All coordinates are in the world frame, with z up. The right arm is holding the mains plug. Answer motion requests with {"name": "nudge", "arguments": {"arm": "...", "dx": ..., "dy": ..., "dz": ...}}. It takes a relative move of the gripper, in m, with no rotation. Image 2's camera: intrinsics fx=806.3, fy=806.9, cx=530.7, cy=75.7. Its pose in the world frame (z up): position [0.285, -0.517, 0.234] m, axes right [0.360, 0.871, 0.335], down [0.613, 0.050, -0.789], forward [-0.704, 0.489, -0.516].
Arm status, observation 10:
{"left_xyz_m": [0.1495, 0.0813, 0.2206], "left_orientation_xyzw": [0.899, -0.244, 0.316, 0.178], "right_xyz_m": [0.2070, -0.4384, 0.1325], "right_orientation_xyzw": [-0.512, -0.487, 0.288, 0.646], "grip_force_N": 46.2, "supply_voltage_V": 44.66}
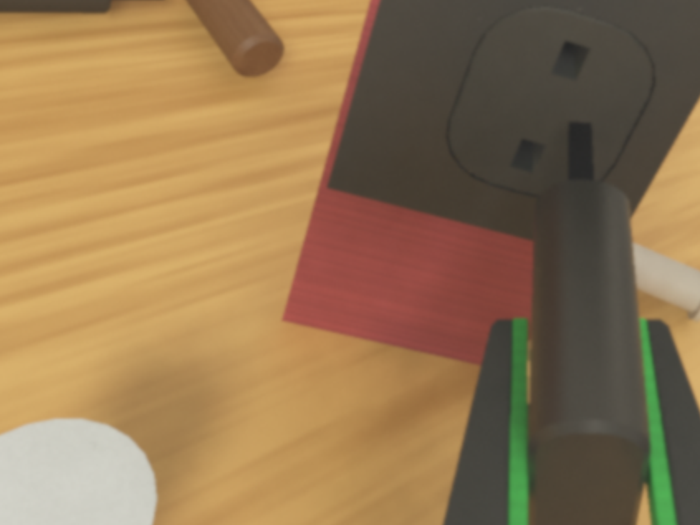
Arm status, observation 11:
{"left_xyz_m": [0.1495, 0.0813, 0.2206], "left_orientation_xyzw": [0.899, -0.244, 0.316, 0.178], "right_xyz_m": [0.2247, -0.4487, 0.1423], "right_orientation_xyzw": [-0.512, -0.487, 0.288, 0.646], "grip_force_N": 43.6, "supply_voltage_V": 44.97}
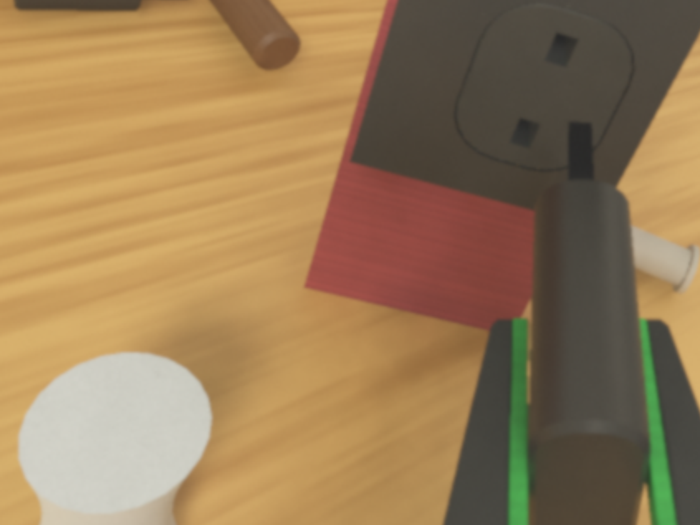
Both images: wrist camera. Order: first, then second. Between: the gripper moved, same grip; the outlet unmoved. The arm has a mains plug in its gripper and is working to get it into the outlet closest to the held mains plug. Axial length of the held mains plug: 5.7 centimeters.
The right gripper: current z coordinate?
0.1423 m

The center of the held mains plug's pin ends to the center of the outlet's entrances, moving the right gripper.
{"name": "nudge", "arguments": {"arm": "right", "dx": -0.0244, "dy": 0.0030, "dz": 0.0002}}

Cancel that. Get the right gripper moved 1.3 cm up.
{"name": "nudge", "arguments": {"arm": "right", "dx": 0.0000, "dy": 0.0000, "dz": 0.0130}}

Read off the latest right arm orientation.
[-0.512, -0.487, 0.288, 0.646]
